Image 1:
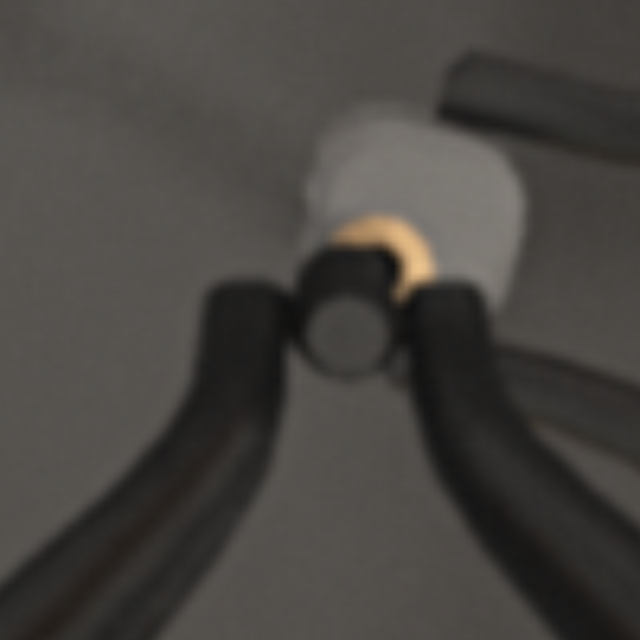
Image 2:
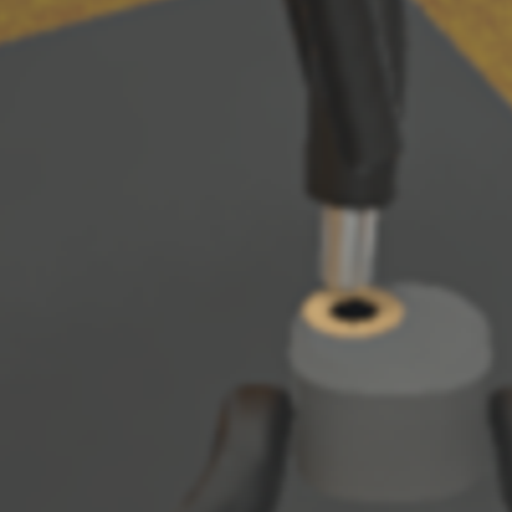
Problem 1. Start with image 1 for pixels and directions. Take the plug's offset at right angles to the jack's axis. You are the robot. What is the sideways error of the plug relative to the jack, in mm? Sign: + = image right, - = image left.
-3 mm
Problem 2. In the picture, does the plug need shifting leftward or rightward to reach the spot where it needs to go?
It needs shifting rightward.
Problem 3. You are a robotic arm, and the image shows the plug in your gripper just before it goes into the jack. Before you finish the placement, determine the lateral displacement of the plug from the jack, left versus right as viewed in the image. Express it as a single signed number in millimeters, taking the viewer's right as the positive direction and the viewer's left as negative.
-3 mm
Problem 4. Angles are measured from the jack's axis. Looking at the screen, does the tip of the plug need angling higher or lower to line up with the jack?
Higher
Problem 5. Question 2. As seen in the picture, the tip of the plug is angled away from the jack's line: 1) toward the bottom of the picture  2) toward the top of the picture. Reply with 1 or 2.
1
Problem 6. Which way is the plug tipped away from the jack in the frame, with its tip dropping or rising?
dropping
